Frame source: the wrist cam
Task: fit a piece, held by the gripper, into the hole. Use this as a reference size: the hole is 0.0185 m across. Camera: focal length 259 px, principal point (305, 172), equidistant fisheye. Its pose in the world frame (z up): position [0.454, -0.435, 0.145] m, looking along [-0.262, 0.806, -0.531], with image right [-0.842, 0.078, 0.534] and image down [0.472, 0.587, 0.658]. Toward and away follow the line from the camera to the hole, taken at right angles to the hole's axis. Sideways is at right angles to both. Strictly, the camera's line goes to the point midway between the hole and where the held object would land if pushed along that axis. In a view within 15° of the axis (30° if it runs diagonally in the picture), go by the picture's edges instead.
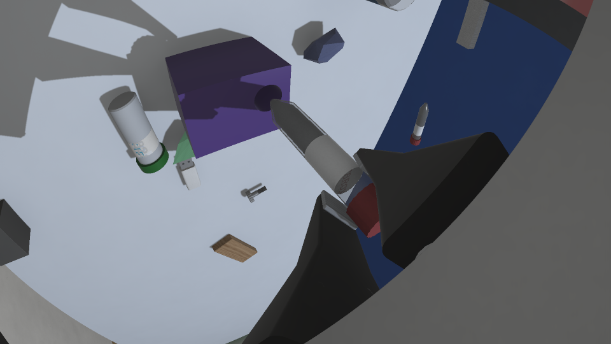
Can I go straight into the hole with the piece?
No. Move the piece 2 mm toward the camera. Then push it straight in.

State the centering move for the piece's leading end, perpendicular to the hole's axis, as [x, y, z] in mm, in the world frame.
[1.4, -1.6, 0.0]

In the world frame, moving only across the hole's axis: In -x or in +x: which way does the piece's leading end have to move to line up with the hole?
+x

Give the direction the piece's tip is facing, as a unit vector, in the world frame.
[0.02, -0.01, -1.00]
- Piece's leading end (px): (272, 101)
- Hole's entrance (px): (268, 98)
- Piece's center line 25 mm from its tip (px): (294, 124)
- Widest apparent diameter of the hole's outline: 31 px
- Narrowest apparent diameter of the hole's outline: 23 px
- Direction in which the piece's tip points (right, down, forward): [-0.55, -0.65, 0.52]
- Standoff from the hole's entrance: 3 mm
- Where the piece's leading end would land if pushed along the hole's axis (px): (270, 99)
